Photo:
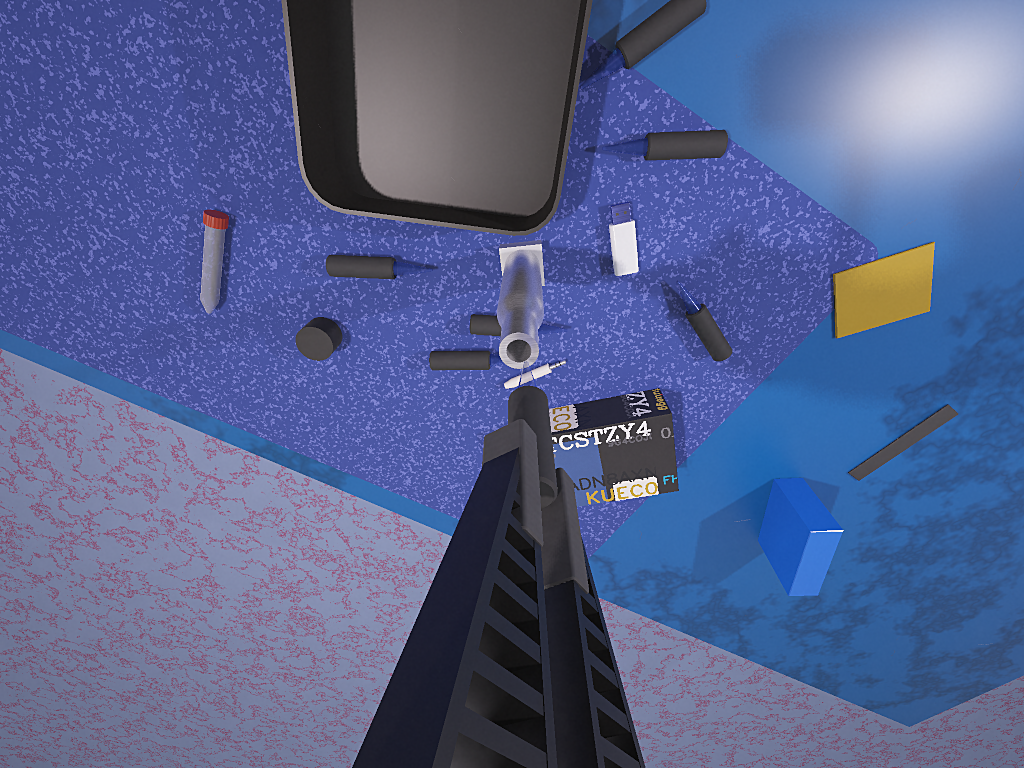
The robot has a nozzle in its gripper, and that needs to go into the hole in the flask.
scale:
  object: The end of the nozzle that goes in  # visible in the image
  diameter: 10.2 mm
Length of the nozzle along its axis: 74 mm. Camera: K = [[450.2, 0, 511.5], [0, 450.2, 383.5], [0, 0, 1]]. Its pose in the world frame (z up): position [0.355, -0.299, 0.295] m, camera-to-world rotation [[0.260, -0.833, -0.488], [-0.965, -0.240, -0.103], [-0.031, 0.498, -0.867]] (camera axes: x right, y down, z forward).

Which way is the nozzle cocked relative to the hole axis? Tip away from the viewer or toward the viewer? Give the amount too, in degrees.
Toward, 6°

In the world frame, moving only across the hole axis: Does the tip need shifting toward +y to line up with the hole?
Yes

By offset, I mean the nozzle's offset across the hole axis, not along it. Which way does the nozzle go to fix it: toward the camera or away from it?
Toward the camera, 3.6 mm.

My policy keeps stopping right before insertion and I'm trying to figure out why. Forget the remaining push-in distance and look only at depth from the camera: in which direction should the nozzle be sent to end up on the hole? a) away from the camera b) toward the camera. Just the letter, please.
b

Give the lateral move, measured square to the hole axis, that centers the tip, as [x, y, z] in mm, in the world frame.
[2.7, 4.1, 0.0]

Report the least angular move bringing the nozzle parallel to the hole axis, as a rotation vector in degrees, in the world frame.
[-3, 5, 0]

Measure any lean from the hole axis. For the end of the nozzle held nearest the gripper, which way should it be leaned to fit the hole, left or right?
left

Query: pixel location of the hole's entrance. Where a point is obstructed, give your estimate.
(518, 351)

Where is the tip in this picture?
(526, 363)

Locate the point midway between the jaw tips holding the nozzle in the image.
(530, 459)

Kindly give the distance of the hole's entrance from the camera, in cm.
19.8 cm

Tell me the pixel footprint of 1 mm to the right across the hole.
2.3

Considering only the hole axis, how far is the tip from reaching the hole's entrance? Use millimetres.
4.3 mm

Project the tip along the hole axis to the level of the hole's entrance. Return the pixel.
(526, 358)

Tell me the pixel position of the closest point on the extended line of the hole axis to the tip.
(518, 355)
